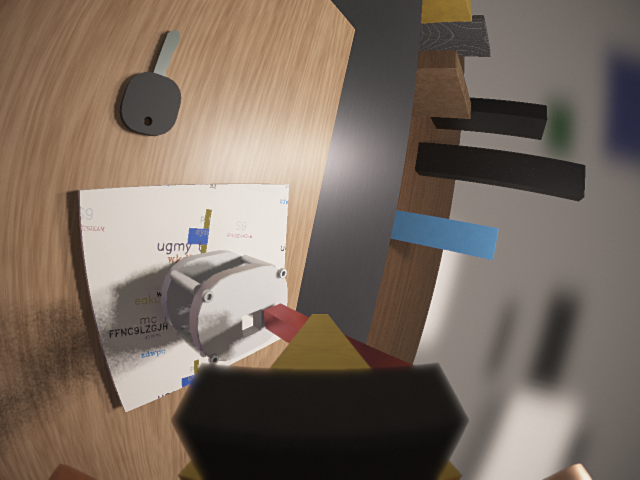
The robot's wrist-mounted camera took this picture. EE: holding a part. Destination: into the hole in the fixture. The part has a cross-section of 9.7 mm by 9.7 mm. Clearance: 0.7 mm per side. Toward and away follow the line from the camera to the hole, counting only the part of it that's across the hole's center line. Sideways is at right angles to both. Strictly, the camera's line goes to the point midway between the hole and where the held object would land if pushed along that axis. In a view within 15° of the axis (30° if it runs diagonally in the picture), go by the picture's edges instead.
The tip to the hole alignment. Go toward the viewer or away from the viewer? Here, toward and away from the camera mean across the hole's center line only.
Toward
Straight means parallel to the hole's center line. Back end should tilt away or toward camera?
away
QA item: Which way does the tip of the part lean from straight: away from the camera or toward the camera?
The tip leans 7.1° away from the camera.
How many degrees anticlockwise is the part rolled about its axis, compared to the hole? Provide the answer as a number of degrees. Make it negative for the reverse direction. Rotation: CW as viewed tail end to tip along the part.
4.4
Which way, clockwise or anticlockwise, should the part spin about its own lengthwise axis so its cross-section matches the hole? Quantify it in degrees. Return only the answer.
Clockwise, 4.4°
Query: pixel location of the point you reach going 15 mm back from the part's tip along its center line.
[295, 328]
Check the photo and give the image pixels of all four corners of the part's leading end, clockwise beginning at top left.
[263, 310], [280, 303], [281, 321], [265, 328]
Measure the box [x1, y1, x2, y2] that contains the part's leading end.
[263, 303, 281, 328]
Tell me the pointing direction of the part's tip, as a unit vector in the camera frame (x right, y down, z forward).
[-0.72, -0.18, 0.67]
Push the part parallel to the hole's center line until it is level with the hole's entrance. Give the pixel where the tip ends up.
[270, 314]
